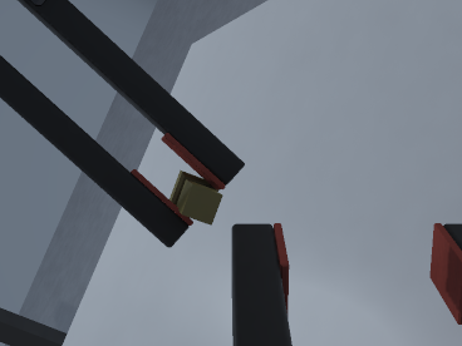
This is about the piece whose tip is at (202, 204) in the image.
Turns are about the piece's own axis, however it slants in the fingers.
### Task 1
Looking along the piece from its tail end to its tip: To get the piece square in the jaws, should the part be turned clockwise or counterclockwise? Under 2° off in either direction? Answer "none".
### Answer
counterclockwise
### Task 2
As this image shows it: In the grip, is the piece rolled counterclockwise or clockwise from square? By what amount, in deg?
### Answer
counterclockwise, 22°
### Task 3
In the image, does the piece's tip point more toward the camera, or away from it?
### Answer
toward
